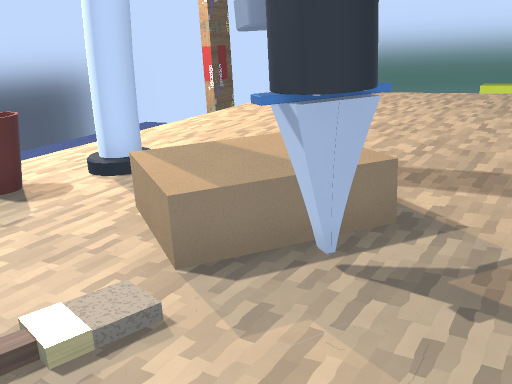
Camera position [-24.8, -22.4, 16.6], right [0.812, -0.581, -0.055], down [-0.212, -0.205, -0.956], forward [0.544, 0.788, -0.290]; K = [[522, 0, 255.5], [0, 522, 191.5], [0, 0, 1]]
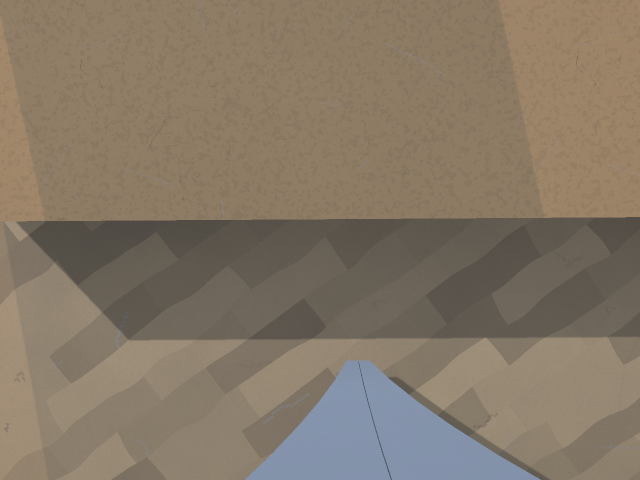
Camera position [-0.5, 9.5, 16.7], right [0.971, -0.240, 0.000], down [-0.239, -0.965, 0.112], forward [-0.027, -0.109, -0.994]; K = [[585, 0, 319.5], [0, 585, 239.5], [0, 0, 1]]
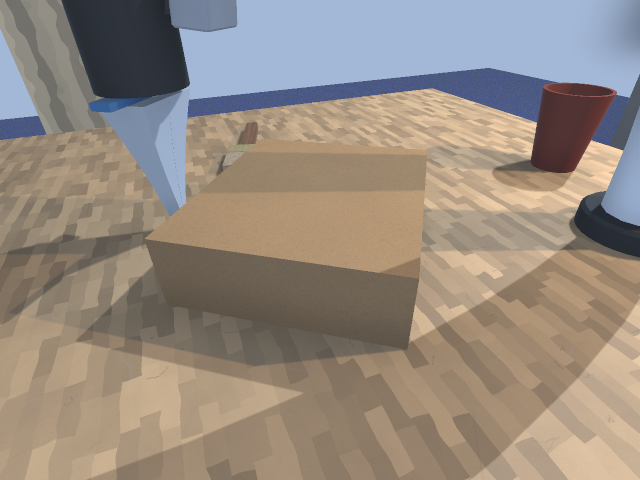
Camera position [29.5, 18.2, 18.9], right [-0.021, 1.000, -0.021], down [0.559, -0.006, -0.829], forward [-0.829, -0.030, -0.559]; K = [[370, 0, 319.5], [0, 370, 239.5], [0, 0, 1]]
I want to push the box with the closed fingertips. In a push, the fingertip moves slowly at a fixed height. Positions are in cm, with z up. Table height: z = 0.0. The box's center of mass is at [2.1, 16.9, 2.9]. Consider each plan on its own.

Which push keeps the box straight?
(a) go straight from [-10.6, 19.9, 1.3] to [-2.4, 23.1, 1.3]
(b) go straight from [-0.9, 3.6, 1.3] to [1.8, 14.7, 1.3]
(b)
